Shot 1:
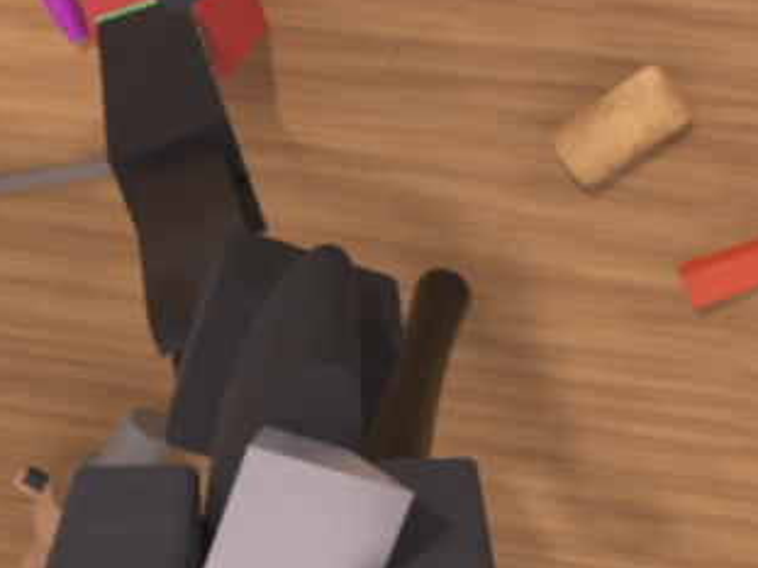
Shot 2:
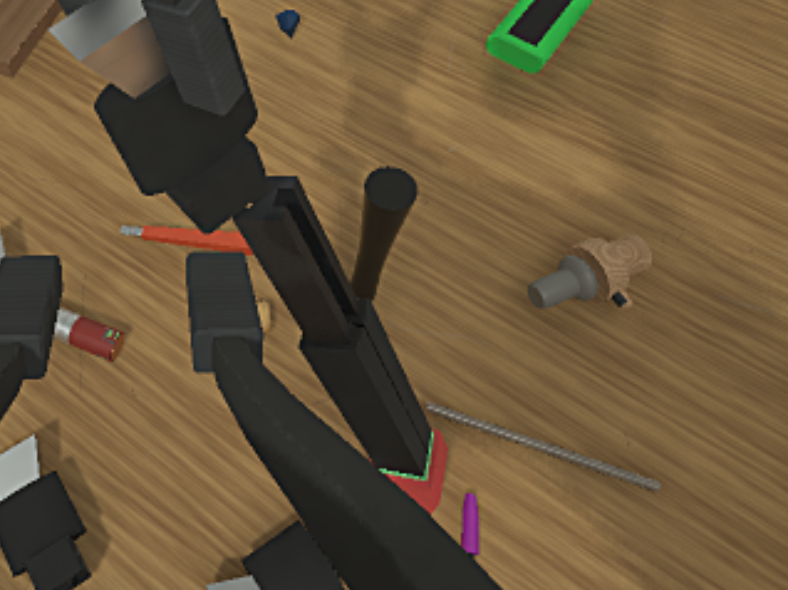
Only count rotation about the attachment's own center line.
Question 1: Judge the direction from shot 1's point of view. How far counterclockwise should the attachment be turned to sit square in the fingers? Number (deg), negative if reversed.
20
